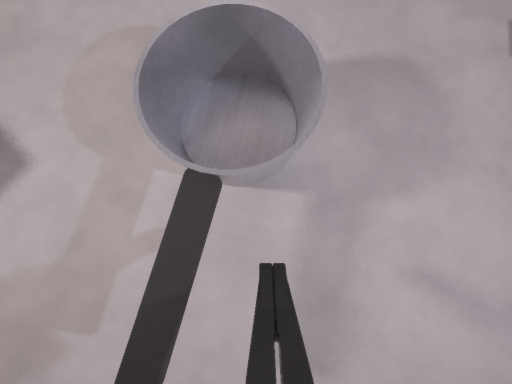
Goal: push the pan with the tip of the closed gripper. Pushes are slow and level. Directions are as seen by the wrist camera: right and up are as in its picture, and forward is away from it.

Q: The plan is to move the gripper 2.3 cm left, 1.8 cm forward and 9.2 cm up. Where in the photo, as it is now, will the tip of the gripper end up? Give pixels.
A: [234, 116]

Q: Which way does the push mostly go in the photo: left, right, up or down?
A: up

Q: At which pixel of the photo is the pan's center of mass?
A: [232, 122]

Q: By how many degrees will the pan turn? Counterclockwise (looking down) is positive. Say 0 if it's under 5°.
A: 0
